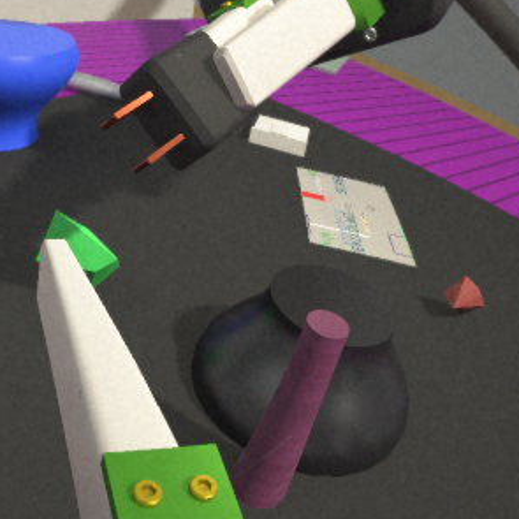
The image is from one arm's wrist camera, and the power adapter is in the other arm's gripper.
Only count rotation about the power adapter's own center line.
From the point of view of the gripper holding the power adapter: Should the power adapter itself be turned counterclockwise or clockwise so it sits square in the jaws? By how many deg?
Counterclockwise, 15.6 degrees
